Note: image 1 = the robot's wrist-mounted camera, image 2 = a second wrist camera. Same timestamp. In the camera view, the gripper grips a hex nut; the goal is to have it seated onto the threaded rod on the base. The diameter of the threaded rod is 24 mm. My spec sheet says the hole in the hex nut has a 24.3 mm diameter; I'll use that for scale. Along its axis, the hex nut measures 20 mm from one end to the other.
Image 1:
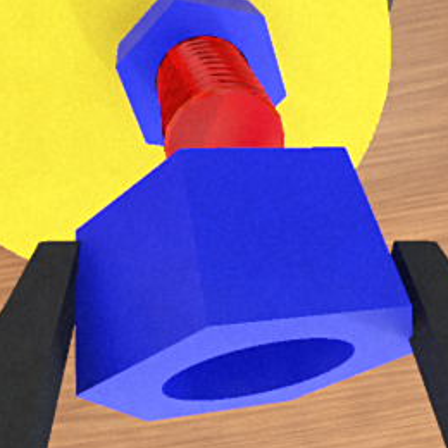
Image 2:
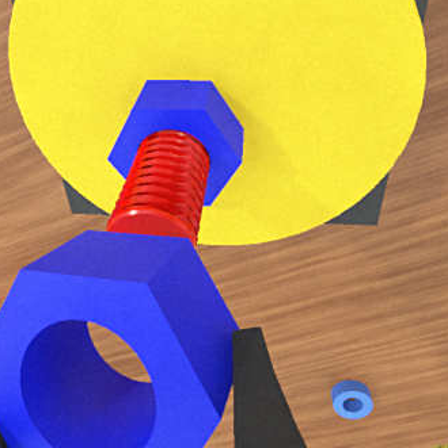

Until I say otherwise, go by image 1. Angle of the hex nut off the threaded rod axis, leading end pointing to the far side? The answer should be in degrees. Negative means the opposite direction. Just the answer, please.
-28
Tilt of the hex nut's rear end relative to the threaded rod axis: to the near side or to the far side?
Far side
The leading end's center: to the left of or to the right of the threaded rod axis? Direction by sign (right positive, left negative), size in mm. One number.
-3
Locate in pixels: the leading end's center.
(227, 221)
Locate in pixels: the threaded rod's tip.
(225, 147)
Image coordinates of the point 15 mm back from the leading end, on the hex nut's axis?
(249, 326)
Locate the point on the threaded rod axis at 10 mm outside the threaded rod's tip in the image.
(235, 173)
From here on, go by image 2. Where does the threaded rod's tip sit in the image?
(149, 245)
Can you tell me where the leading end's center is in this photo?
(139, 325)
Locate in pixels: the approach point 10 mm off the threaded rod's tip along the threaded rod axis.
(140, 278)
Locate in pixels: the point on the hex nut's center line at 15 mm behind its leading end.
(102, 372)
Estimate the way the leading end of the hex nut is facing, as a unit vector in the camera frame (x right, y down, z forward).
[0.26, -0.07, 0.96]
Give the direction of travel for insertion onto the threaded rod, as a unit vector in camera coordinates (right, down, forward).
[0.09, -0.52, 0.85]
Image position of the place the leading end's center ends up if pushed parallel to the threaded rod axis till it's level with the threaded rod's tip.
(160, 242)
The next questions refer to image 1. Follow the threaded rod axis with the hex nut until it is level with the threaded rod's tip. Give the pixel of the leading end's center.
(208, 151)
